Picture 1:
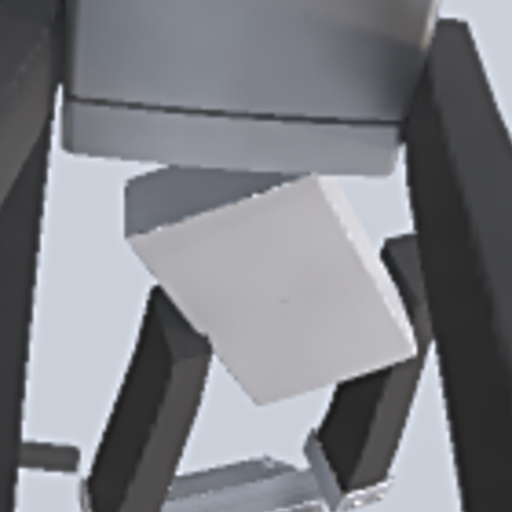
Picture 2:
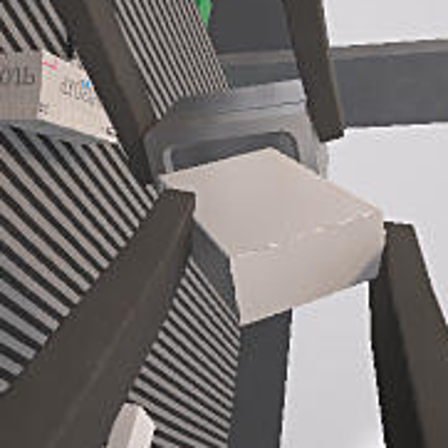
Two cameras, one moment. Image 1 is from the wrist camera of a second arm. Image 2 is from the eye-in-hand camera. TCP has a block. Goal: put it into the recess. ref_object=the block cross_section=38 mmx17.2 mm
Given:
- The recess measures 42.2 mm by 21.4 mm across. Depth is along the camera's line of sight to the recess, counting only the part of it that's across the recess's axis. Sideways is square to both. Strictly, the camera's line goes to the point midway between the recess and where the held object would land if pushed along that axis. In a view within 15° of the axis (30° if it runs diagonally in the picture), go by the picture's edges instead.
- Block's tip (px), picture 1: (214,177)
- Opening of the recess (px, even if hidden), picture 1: (228,102)
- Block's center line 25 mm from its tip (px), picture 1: (265,256)
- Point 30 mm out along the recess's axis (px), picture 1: (209,216)
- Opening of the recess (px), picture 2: (233,173)
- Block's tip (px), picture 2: (220,187)
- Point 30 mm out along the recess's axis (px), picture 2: (215,213)
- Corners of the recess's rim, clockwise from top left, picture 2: (166,151), (289,135), (300,195), (180,208)
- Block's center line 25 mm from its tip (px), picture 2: (250,213)
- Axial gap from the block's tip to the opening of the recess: 17 mm
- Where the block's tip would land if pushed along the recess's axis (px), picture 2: (230,167)
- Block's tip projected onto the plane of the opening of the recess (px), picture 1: (225,111)
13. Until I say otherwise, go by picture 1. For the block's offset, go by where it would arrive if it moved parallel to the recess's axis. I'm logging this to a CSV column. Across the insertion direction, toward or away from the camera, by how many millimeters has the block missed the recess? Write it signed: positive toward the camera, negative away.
3
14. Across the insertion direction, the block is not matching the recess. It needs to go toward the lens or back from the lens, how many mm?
Back from the lens, 3 mm.
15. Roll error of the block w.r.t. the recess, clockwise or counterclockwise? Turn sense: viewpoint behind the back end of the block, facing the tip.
Clockwise
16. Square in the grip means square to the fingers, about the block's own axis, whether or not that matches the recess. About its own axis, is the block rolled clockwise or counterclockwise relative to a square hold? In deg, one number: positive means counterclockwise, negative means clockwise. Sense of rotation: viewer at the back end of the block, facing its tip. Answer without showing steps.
17
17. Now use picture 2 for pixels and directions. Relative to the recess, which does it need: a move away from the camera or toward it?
away
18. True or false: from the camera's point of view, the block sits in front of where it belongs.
True
